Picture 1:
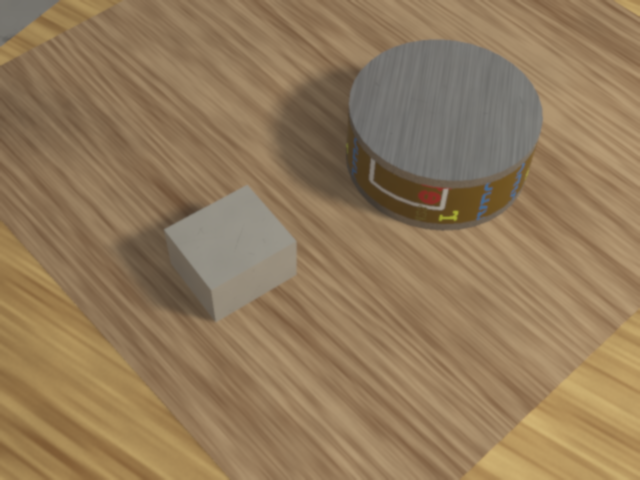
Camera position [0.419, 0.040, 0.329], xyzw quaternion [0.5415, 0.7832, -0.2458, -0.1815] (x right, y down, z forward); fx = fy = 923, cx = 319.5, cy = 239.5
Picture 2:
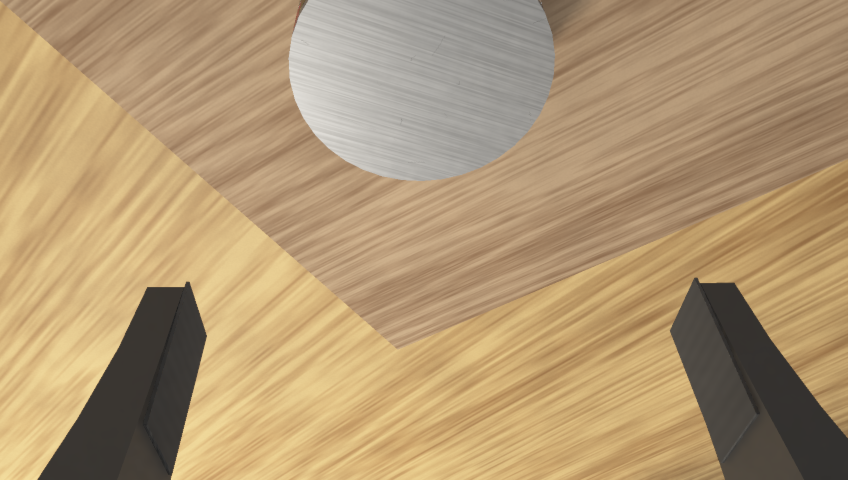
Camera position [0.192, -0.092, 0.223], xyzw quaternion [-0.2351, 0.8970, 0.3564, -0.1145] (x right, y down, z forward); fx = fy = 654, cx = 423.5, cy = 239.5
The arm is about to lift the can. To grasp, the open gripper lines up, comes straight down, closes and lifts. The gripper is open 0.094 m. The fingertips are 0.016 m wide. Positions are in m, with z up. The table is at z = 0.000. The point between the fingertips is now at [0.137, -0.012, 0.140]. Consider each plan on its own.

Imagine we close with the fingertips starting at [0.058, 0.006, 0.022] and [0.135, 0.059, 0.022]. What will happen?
A finger catches its edge, and pushes it aside.

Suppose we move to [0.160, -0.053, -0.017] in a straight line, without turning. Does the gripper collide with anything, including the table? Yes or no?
Yes

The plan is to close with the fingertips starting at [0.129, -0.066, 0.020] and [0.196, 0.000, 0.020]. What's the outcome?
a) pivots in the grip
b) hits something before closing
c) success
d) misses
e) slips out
e

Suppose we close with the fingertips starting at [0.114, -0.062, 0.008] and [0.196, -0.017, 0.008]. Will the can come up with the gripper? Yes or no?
No

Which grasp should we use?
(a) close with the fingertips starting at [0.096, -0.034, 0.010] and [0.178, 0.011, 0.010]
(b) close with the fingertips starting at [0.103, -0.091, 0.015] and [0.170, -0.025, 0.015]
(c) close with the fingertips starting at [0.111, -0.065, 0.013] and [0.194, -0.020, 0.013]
(a)

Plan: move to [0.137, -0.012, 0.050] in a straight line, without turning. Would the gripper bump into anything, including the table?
No

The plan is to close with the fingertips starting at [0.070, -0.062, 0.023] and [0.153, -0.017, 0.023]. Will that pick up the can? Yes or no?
No

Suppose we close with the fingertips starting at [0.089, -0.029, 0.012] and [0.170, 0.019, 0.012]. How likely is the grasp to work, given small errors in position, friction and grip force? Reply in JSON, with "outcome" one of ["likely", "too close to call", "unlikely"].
{"outcome": "too close to call"}

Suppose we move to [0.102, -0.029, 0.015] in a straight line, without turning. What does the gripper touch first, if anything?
The can
